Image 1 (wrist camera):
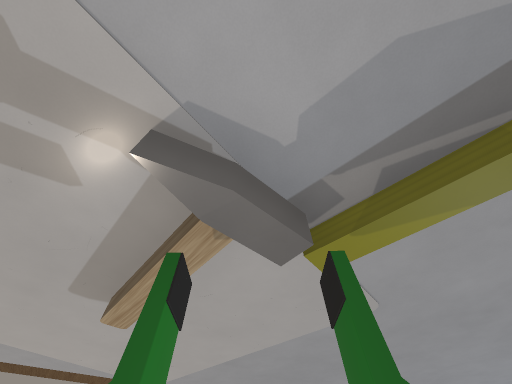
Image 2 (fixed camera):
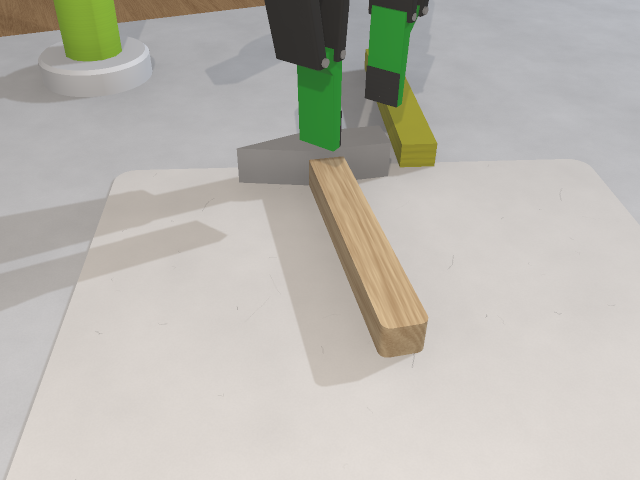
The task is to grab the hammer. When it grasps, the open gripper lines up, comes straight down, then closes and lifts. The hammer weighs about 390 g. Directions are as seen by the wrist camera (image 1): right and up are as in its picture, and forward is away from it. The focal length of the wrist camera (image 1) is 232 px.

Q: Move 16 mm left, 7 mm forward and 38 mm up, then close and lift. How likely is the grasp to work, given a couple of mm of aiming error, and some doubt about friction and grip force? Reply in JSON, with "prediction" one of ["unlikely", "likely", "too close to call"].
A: {"prediction": "likely"}

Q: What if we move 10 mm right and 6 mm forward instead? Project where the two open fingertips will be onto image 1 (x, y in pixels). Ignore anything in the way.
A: (212, 264) and (340, 263)

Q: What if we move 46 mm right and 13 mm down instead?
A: (286, 296) and (421, 294)

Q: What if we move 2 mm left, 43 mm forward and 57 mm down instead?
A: (204, 333) and (301, 332)

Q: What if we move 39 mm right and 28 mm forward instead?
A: (268, 253) and (376, 252)

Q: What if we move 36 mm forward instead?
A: (204, 250) and (306, 248)
